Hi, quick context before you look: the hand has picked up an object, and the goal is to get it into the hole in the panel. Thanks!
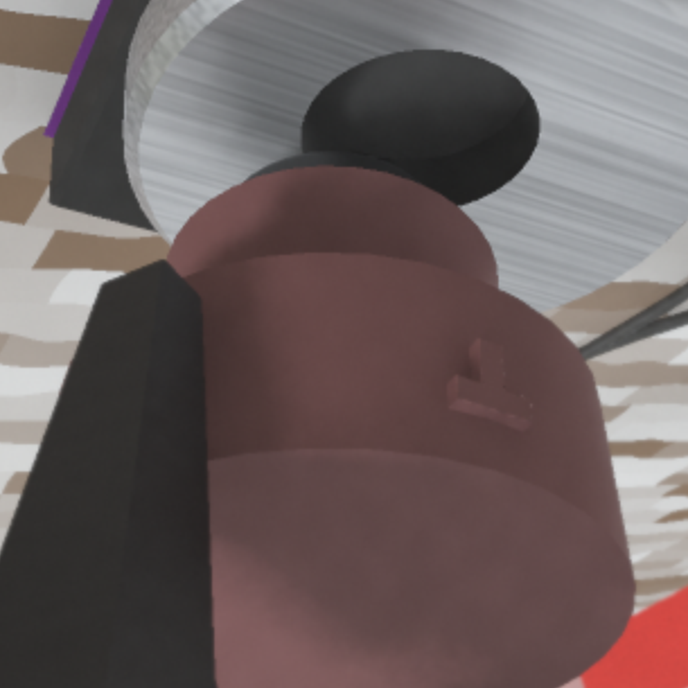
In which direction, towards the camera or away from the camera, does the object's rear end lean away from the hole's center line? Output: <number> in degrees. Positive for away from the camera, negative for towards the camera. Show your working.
Leading end at [333, 235]
50 mm back along its center line: [333, 618]
If it were straight, that would be at [351, 642]
The difference has a component of 21.5 px towards the camera
At about 3.59 px/mm, that's 21.5 / 3.59 = 6.0 mm
Its rear end leans asin(6.0 / 50) = 7° that way, so its leading end points away from the camera
Final answer: -7
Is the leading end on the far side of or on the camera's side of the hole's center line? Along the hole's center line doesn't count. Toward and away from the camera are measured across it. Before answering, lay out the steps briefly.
Leading end at [333, 235], hole at [420, 137]
Gap along the axis ≈ 8.2 mm
Pushed straight in, it lands at [330, 178]
Its miss has a component of 35.8 px away from the camera
Scale that way ≈ 5.71 px/mm
Offset = 35.8 / 5.71 = 6.3 mm
Final answer: far side
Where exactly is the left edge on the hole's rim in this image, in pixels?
[301, 144]
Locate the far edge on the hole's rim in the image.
[421, 212]
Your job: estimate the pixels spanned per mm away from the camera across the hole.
5.9
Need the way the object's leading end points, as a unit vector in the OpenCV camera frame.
[-0.04, -0.85, 0.53]
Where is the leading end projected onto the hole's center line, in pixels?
[425, 195]
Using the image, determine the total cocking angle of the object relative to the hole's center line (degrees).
7
